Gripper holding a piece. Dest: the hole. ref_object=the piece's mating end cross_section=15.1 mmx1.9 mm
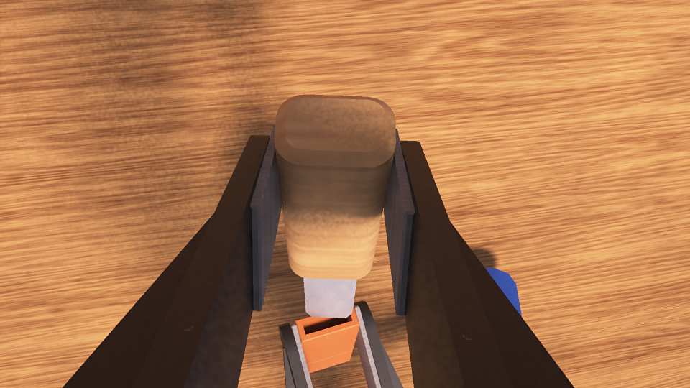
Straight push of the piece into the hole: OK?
No. Turn the piece 19.3 degrees counterclockwise, as seen from its back end. Then push it straight in.
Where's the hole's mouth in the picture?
(327, 322)
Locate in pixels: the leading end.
(328, 316)
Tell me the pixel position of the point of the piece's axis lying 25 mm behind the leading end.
(329, 293)
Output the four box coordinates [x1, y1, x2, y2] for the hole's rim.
[302, 310, 352, 334]
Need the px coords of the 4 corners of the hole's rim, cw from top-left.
(302, 324), (349, 310), (352, 320), (305, 334)
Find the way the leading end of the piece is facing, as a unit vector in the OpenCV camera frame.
[-0.03, 0.44, 0.90]
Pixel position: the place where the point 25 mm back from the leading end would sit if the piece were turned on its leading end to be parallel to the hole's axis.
(332, 292)
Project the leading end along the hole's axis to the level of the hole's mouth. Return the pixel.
(327, 323)
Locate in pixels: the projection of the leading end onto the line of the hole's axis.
(328, 315)
